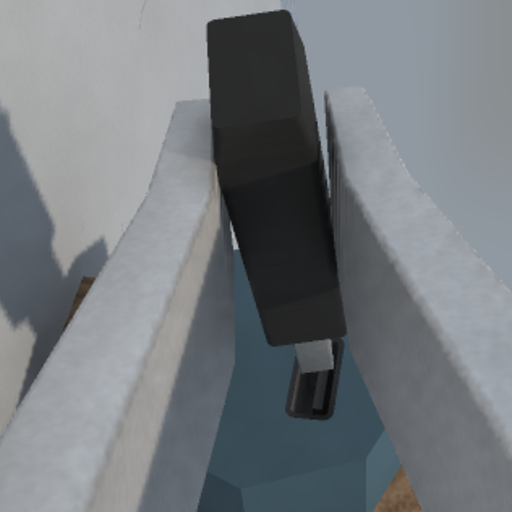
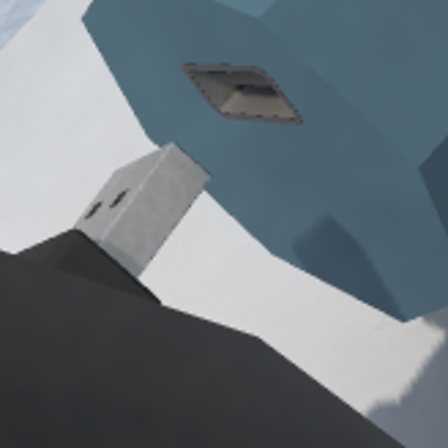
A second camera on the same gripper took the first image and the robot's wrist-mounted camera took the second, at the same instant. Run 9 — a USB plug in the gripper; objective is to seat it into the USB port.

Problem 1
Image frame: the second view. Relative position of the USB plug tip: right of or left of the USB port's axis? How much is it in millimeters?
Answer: Left, 0.1 mm

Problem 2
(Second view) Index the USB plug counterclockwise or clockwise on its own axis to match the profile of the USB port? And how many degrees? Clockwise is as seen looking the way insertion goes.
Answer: Clockwise, 13 degrees

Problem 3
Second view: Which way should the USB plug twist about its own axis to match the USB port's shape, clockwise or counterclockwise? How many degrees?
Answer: Clockwise, 13 degrees

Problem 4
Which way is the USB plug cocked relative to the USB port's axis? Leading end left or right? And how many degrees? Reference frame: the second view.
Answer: Left, 6 degrees

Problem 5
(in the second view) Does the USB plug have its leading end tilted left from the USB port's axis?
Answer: Yes

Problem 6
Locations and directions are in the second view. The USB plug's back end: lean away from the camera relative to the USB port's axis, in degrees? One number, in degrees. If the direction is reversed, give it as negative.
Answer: -7

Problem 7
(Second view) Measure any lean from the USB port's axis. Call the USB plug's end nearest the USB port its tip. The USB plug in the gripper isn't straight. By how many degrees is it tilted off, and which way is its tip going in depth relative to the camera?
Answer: 7°, tip away from the camera
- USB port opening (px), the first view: (315, 376)
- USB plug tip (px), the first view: (313, 332)
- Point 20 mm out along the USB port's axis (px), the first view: (309, 285)
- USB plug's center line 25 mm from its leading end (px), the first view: (289, 229)
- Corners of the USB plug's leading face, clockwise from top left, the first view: (293, 296), (325, 291), (334, 369), (300, 374)
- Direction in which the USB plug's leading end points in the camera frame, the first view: [0.10, 0.58, 0.81]
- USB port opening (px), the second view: (240, 93)
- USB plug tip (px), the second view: (163, 172)
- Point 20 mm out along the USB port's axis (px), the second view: (83, 258)
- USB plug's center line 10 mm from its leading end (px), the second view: (97, 260)
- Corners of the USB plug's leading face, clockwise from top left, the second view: (115, 168), (174, 139), (214, 175), (153, 202)
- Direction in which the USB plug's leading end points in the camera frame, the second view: [0.59, -0.75, 0.32]
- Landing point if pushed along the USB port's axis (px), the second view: (238, 93)
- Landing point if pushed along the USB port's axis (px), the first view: (315, 374)

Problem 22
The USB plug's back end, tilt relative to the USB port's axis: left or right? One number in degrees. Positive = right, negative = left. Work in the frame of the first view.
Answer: -5

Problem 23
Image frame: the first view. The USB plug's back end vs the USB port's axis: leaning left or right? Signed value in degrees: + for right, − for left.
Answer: -5

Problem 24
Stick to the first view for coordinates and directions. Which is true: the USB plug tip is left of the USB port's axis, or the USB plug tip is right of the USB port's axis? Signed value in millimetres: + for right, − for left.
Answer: 0.1
